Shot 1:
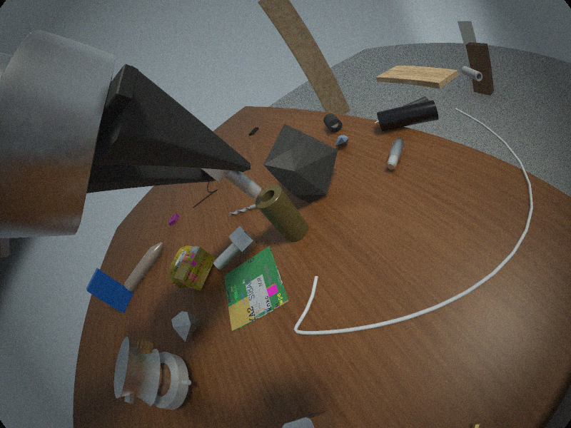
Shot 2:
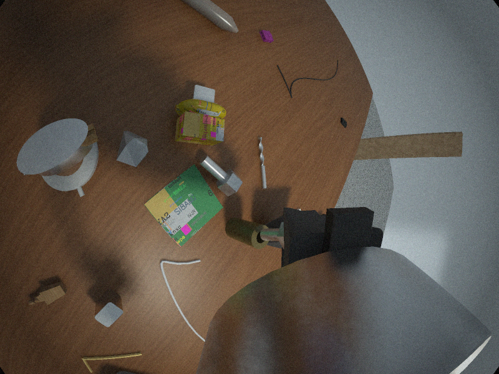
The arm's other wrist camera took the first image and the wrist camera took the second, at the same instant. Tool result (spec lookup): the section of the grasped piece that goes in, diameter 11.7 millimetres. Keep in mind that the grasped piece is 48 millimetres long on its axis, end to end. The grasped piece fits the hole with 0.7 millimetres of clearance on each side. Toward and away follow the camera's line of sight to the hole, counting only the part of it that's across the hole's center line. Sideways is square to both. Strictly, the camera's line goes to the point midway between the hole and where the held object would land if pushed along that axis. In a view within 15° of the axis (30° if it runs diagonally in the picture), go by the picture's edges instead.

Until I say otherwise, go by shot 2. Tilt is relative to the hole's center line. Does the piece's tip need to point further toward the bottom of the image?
No
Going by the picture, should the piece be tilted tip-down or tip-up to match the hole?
tip-up
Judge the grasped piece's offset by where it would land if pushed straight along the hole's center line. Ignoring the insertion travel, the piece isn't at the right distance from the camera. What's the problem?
It's too close to the camera.
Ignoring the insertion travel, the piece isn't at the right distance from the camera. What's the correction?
Move it farther from the camera.
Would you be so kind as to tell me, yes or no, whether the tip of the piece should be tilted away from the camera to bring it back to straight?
No
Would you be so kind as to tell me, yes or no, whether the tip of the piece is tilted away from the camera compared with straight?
Yes
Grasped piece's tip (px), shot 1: (256, 192)
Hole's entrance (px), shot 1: (267, 195)
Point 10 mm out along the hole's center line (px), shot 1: (260, 187)
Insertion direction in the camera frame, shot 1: [0.50, 0.62, 0.60]
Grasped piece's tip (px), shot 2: (264, 234)
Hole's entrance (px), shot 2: (261, 237)
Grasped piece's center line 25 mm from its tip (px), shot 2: (282, 234)
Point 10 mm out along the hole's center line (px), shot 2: (268, 239)
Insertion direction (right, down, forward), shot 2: [-0.61, -0.02, 0.79]
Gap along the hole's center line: 8 mm
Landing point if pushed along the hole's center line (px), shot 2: (259, 232)
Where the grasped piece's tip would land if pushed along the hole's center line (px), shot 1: (261, 199)
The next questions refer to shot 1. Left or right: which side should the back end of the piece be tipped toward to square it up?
Right
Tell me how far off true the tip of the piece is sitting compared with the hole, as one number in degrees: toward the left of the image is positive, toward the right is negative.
-11°
